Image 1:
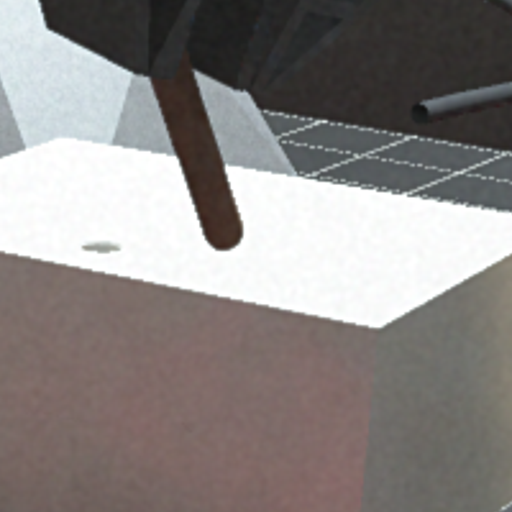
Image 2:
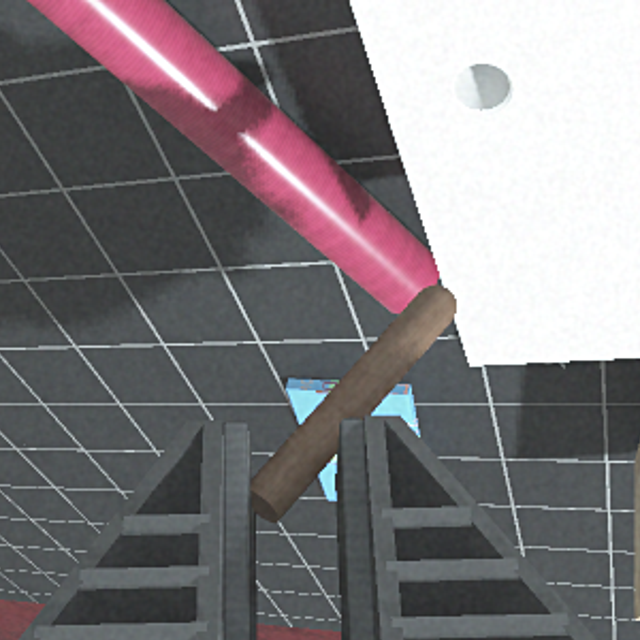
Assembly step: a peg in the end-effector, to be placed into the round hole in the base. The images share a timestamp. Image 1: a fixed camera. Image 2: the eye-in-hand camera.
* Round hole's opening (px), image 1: (100, 246)
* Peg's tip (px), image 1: (229, 247)
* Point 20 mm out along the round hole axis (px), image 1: (108, 88)
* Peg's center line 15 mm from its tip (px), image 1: (193, 141)
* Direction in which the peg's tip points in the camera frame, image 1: [0.36, 0.73, 0.58]
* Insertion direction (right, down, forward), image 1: [-0.01, 0.92, 0.40]
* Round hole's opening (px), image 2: (480, 90)
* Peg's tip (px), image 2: (446, 293)
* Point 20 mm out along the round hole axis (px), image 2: (452, 253)
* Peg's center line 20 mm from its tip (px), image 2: (341, 413)
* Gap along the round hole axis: 5 mm
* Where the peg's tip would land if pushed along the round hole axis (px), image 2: (453, 257)
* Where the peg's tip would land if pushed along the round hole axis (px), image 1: (226, 290)

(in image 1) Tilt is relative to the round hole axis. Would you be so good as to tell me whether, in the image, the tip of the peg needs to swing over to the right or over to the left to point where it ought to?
It needs to swing 20° over to the left.

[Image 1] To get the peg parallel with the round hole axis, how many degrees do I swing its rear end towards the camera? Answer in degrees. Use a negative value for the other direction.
-17

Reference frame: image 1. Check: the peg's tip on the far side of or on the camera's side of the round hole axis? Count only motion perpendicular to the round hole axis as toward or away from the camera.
Camera's side

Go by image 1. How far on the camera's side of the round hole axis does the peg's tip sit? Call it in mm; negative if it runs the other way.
17
